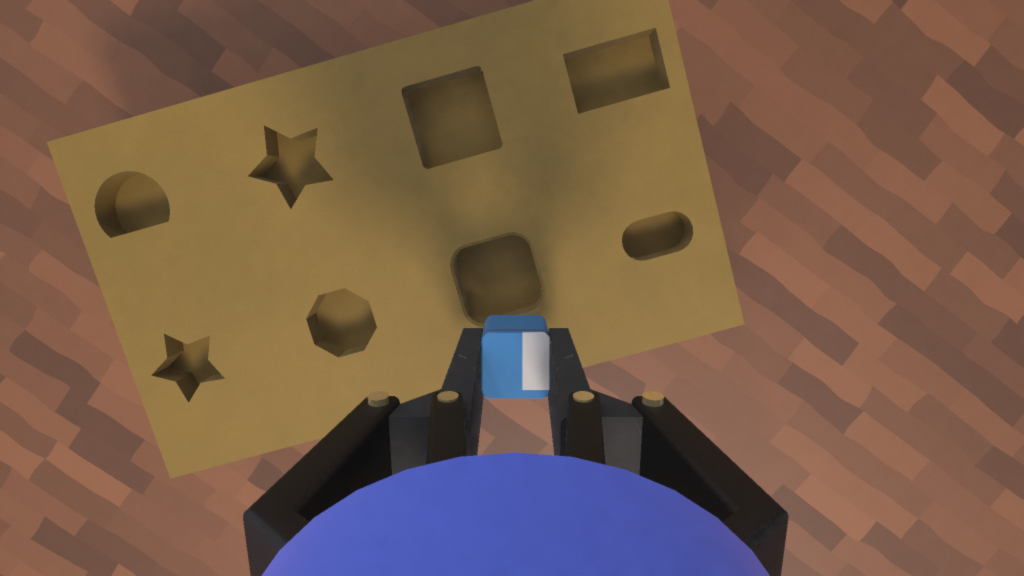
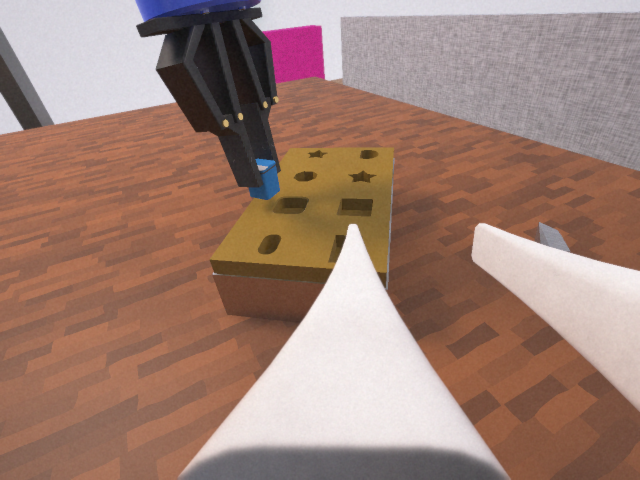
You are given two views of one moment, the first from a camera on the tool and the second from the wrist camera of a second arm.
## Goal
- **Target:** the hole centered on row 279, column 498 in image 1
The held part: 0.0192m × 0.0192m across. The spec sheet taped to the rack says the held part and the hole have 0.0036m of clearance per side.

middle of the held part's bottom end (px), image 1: (515, 344)
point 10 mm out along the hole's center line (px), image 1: (497, 284)
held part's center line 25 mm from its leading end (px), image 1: (515, 365)
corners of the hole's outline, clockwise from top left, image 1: (448, 252), (525, 230), (547, 307), (470, 328)
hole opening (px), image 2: (290, 204)
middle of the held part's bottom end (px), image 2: (265, 193)
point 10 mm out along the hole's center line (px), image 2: (288, 194)
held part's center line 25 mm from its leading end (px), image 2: (259, 165)
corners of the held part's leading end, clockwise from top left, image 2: (249, 197), (262, 186), (281, 189), (268, 200)
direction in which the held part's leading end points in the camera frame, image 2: [0.08, 0.80, 0.59]
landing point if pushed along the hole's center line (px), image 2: (267, 204)
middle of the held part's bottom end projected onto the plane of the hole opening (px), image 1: (515, 337)
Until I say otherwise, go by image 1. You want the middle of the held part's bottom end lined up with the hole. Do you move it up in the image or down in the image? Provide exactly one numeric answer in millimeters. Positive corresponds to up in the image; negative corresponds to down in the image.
19
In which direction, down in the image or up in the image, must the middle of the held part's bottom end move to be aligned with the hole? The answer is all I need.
up
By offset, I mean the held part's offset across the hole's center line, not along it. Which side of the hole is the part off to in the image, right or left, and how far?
Right, 6 mm
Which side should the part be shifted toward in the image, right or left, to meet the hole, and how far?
Left, 6 mm
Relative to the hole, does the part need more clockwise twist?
No.
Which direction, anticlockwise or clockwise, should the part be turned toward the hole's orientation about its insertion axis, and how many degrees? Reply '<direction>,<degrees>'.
anticlockwise,15.5
